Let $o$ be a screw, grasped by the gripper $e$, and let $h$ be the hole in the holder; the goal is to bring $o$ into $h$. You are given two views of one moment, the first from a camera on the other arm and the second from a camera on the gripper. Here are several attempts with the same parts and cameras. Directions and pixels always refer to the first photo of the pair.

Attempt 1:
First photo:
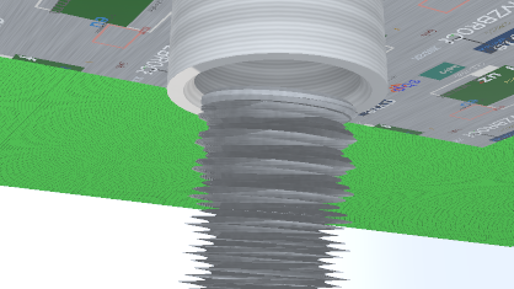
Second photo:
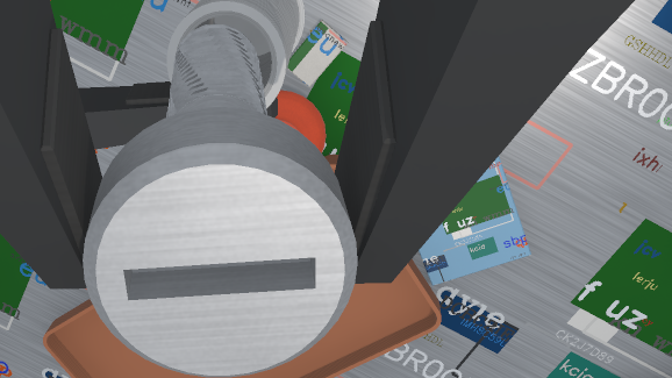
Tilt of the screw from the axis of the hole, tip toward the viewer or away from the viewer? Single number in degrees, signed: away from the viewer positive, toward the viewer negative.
-8.3
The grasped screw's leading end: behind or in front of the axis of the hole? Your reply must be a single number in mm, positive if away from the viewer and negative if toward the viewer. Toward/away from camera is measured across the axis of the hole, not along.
-2
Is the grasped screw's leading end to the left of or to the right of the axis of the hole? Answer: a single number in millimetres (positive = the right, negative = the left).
0
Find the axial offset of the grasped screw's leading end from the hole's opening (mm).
2 mm

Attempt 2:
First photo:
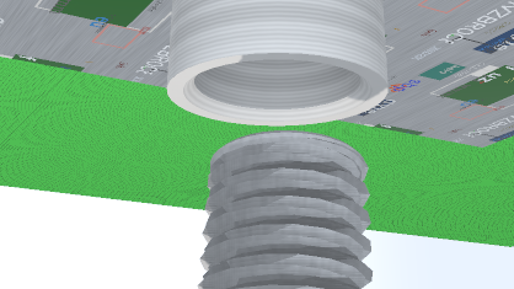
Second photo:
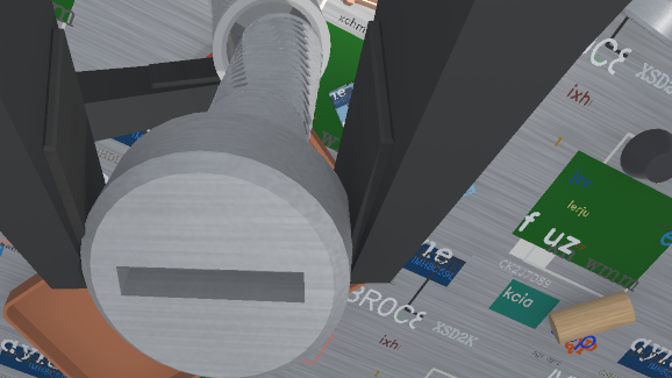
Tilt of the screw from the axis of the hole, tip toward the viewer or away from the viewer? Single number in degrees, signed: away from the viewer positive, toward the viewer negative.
+10.2
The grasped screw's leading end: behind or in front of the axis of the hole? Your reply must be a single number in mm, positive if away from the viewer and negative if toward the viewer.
+2
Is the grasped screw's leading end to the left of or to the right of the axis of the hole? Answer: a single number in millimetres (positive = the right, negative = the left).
+1
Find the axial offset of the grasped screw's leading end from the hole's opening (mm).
9 mm

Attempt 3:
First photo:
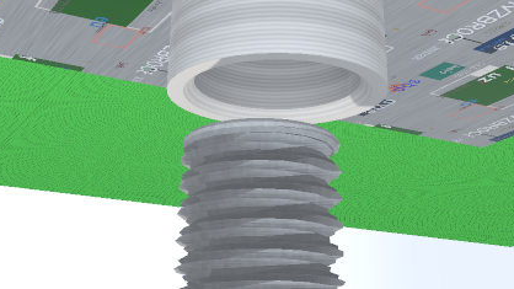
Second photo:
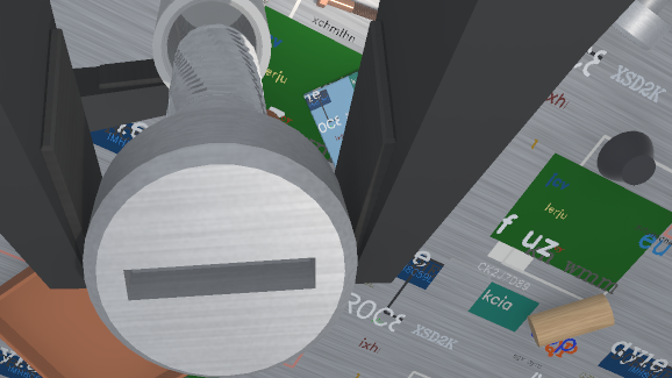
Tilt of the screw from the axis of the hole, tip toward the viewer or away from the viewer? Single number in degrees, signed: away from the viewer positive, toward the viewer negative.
-0.1
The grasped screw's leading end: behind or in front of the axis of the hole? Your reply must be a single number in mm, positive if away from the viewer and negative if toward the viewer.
+1
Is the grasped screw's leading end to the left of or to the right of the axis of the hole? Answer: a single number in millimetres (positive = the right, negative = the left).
-2
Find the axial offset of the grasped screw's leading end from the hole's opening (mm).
6 mm

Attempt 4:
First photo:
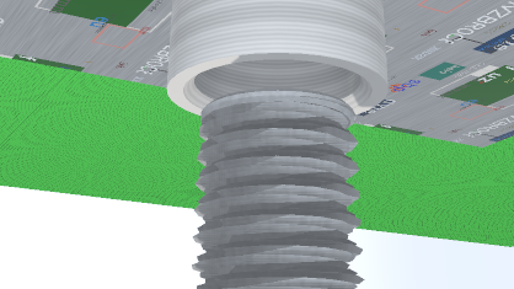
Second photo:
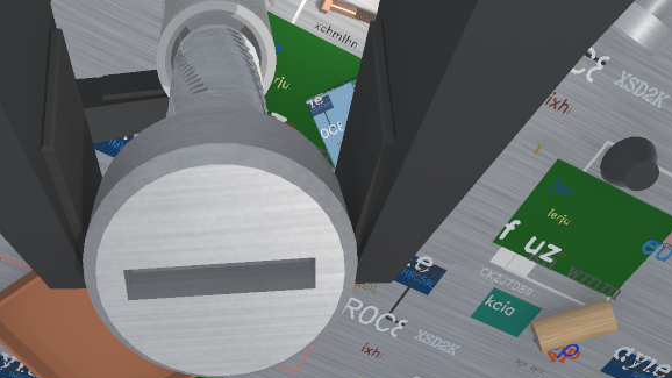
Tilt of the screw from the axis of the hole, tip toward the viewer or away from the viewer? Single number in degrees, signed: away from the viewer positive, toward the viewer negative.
0.0
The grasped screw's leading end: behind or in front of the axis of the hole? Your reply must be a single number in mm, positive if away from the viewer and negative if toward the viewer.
0
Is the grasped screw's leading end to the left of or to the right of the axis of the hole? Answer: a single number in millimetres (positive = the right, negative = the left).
0
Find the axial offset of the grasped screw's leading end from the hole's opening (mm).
2 mm
